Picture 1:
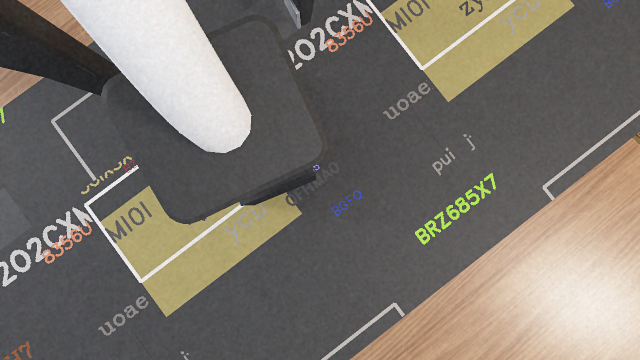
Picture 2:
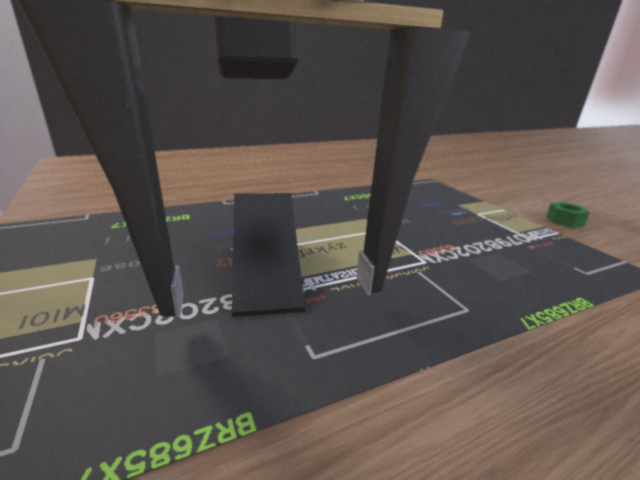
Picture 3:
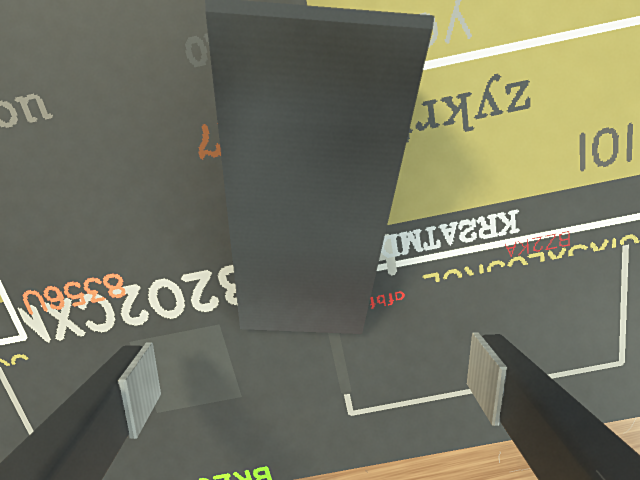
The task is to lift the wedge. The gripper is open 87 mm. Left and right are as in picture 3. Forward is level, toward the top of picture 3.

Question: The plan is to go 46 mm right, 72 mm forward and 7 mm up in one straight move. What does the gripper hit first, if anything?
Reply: The wedge
